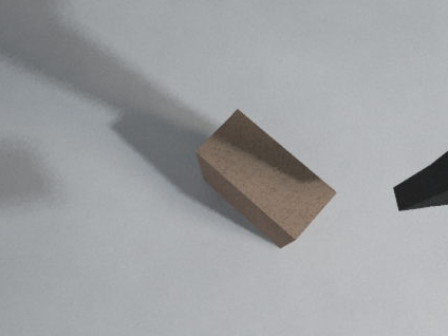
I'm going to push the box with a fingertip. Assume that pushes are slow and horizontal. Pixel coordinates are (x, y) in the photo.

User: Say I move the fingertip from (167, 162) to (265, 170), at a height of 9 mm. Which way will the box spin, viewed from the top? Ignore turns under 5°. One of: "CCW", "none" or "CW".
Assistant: CW

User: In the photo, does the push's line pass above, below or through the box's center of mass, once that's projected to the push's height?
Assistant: Above it

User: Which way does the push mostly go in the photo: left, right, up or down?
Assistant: right
